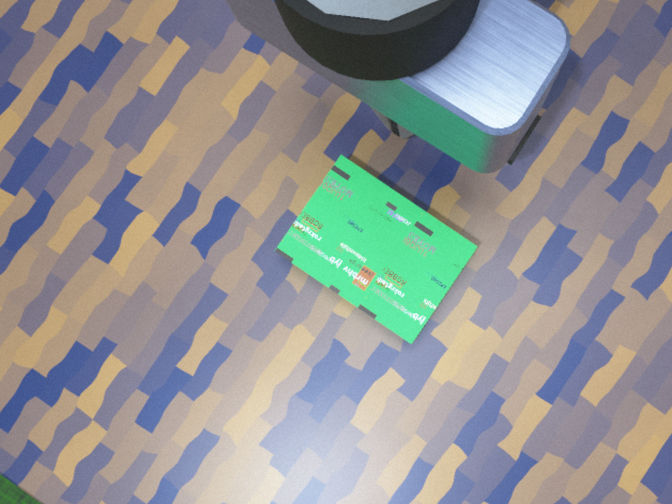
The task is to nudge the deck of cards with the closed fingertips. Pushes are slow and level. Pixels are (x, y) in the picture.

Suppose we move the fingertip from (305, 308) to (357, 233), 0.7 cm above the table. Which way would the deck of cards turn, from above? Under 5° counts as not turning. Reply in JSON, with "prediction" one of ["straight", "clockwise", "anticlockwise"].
{"prediction": "clockwise"}
